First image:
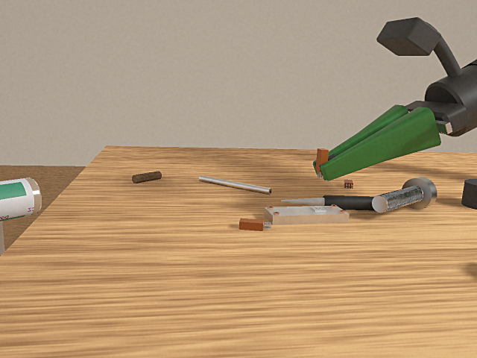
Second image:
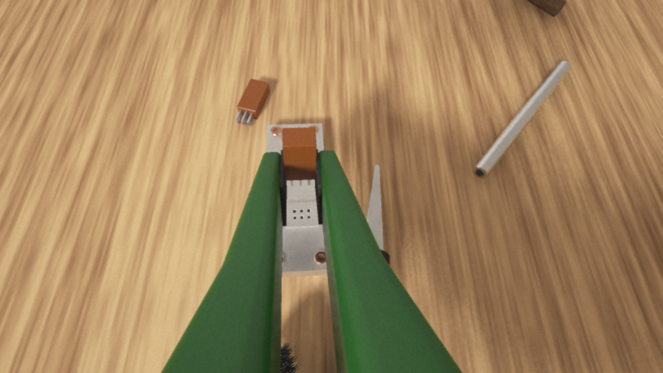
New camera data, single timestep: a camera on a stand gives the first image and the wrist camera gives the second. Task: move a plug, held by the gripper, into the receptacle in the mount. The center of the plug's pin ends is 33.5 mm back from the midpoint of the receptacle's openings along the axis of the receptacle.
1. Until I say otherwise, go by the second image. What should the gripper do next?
It's lined up and straight, so push it straight in.
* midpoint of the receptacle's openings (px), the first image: [318, 208]
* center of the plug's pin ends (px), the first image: [320, 178]
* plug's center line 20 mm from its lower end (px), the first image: [322, 159]
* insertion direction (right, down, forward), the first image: [-0.04, 0.98, 0.22]
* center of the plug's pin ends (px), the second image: [300, 180]
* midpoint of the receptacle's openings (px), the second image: [301, 214]
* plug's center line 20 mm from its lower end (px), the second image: [299, 154]
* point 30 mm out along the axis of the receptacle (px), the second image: [300, 185]
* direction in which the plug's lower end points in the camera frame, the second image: [-0.06, 0.47, 0.88]
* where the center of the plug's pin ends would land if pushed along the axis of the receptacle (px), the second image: [301, 214]
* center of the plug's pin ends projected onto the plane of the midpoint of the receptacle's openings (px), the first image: [318, 208]
